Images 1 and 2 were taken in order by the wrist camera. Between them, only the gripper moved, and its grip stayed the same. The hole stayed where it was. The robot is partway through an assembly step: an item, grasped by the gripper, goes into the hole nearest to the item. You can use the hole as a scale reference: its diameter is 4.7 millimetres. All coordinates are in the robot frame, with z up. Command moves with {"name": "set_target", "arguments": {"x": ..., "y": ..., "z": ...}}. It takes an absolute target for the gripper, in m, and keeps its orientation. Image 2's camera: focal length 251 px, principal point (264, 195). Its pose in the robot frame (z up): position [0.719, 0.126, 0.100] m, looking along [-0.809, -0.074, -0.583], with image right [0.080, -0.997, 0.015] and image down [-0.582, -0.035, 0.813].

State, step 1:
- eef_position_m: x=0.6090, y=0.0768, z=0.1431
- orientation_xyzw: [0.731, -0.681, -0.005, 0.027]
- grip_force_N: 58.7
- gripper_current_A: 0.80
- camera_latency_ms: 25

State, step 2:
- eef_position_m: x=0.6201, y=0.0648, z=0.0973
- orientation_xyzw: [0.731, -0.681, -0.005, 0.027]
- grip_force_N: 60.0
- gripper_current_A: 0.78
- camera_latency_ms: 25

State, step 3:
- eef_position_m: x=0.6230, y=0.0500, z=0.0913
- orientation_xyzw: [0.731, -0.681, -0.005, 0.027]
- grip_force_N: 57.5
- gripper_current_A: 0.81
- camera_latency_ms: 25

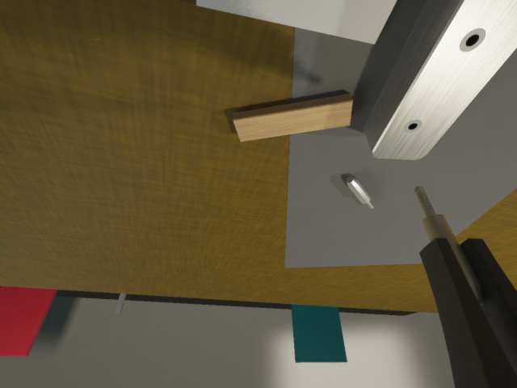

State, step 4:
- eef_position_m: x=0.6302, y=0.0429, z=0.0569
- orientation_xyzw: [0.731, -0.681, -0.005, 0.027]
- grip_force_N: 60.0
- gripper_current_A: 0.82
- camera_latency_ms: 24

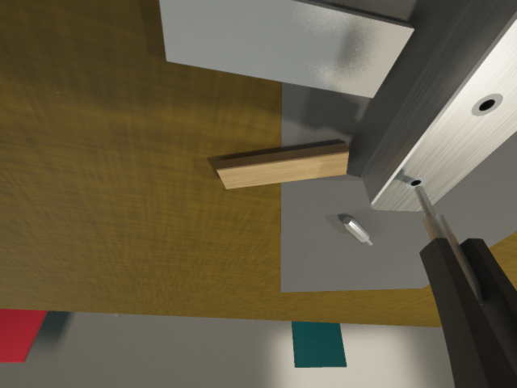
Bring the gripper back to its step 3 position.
{"name": "set_target", "arguments": {"x": 0.6230, "y": 0.0500, "z": 0.0913}}
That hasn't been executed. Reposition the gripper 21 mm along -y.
{"name": "set_target", "arguments": {"x": 0.6302, "y": 0.0219, "z": 0.0569}}
